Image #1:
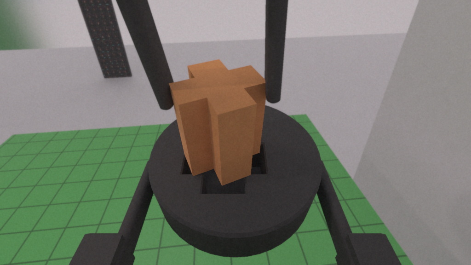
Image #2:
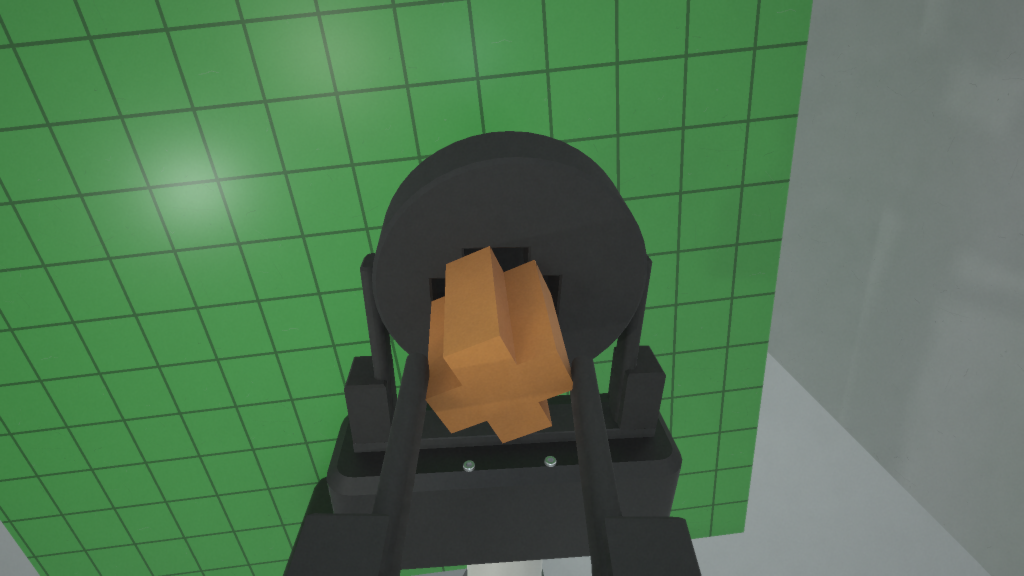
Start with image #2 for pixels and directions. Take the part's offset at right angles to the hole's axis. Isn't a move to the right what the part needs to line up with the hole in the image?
Yes
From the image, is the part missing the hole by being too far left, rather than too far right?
Yes
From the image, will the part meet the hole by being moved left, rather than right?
No
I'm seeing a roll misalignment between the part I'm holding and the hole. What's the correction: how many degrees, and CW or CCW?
24° CW
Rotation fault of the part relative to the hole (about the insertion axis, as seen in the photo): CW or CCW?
CCW
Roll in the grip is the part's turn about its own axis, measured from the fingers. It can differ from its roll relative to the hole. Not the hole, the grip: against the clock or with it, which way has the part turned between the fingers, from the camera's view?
against
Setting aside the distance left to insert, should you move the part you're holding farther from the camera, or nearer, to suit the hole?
Farther
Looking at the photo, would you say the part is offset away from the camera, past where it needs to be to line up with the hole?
No
